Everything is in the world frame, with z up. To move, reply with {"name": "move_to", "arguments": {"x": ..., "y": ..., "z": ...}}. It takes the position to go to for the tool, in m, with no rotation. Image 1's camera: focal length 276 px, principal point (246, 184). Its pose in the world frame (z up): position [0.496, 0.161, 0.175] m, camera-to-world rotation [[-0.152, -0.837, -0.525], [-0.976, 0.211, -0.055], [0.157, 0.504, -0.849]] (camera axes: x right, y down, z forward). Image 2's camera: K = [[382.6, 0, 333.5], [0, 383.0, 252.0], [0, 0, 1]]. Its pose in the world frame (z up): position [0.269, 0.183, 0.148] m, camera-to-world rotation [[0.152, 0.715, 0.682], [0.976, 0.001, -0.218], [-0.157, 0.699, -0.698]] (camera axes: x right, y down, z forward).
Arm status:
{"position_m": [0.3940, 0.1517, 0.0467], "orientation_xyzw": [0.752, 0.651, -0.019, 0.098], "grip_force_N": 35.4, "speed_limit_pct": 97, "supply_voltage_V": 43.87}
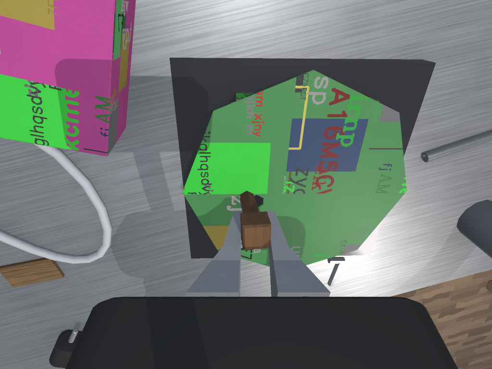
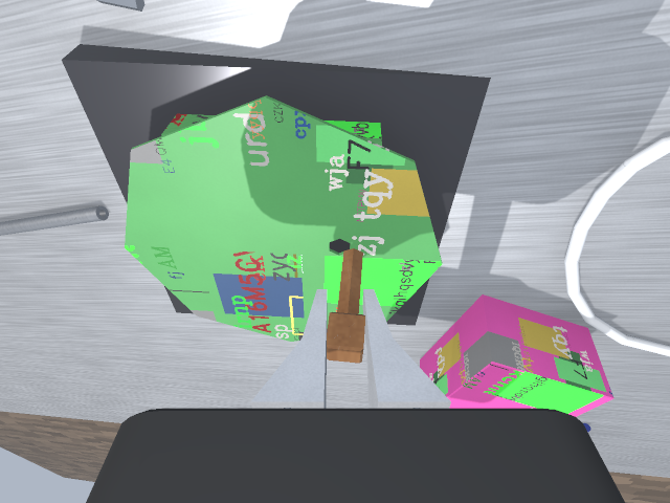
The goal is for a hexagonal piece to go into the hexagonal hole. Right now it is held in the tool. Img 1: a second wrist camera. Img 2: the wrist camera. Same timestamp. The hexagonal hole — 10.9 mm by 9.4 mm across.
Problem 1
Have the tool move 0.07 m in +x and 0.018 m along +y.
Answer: {"name": "move_to", "arguments": {"x": 0.4640, "y": 0.1697, "z": 0.0467}}
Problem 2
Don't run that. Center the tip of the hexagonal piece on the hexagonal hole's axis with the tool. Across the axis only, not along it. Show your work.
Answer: Now at [0.3940, 0.1517, 0.0467]
Move by [-0.0048, -0.0057, 0.0007]
x: 0.3940 - 0.0048 = 0.3892
y: 0.1517 - 0.0057 = 0.1460
z: 0.0467 + 0.0007 = 0.0474
=> {"name": "move_to", "arguments": {"x": 0.3892, "y": 0.1460, "z": 0.0474}}
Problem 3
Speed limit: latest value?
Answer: 97%
